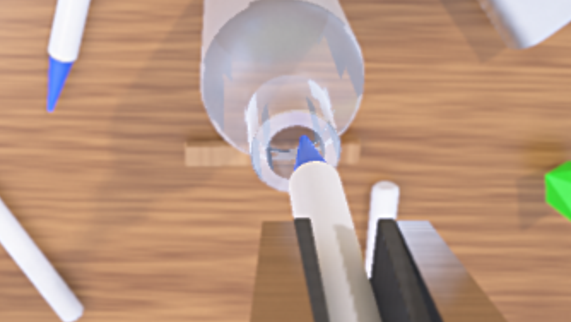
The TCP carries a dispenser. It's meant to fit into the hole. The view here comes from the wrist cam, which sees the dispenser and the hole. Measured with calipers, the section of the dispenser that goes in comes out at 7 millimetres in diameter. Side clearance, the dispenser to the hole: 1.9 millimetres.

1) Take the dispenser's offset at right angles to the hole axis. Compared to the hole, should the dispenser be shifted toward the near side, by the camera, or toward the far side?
Toward the far side, 3 mm.

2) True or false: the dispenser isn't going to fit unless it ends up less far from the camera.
False

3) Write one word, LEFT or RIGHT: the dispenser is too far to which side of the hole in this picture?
RIGHT

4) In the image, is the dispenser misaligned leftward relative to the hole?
No
